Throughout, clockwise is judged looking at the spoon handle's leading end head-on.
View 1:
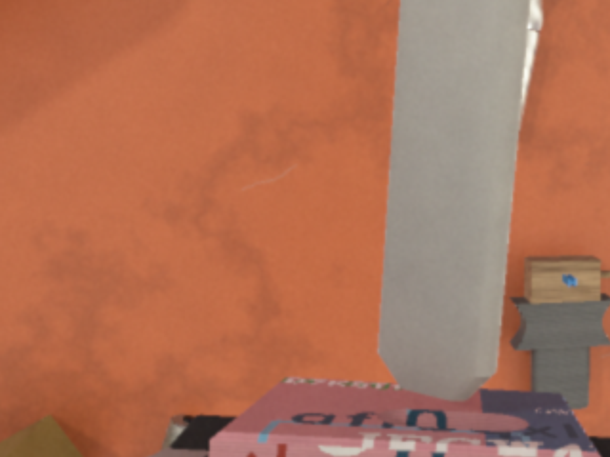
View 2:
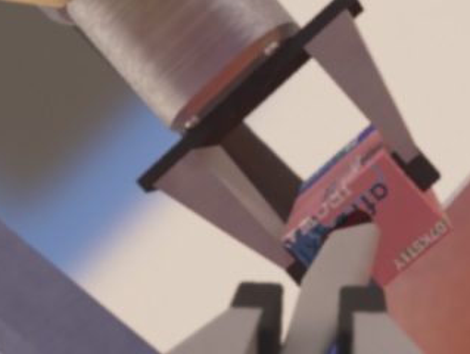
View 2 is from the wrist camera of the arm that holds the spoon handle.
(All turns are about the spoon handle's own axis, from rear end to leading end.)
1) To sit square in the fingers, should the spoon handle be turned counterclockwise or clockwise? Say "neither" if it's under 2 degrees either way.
counterclockwise
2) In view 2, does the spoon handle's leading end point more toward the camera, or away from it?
away
